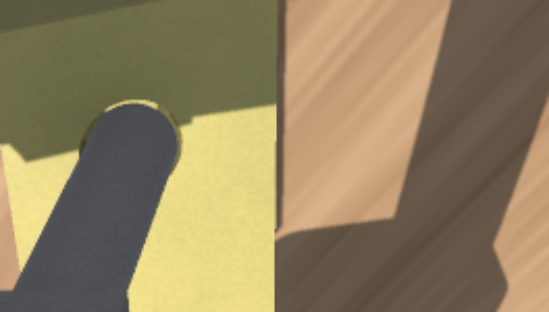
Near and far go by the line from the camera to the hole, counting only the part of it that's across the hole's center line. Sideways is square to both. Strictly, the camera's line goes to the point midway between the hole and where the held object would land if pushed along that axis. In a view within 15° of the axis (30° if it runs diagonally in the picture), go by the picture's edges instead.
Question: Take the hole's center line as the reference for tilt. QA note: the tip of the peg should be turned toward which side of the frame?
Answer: Left

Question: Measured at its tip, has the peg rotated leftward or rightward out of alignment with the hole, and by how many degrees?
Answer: Rightward, 18°

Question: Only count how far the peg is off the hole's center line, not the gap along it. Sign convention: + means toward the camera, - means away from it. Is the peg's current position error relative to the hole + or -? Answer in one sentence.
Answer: The error is +.

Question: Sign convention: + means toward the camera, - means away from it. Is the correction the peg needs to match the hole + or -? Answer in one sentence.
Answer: The correction is -.
